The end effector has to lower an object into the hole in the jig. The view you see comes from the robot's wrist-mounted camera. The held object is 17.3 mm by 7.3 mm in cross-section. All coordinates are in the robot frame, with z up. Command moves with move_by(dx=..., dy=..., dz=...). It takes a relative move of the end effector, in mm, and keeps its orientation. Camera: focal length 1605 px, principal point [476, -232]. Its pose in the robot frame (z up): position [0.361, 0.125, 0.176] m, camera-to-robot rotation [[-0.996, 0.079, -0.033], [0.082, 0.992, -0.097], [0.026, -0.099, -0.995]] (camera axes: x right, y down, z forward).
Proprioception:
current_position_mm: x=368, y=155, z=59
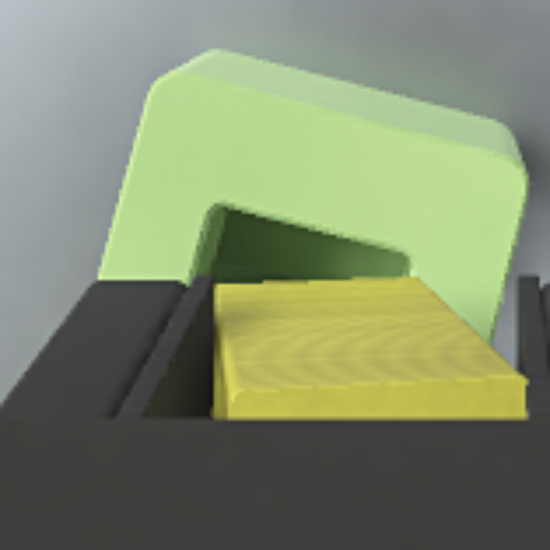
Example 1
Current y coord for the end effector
155
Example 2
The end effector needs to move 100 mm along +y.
move_by(dx=0, dy=100, dz=0)
